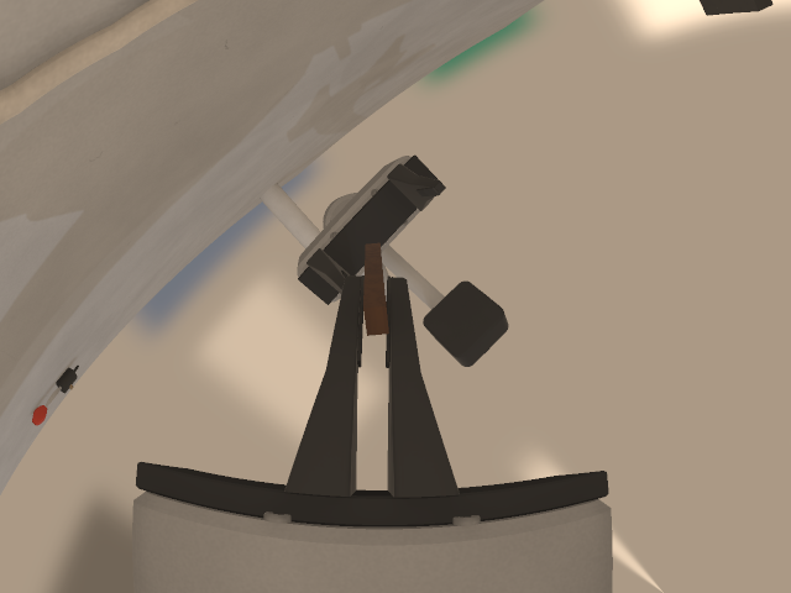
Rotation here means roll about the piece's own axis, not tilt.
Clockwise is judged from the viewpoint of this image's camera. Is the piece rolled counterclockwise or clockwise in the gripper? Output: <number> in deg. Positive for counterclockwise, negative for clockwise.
7
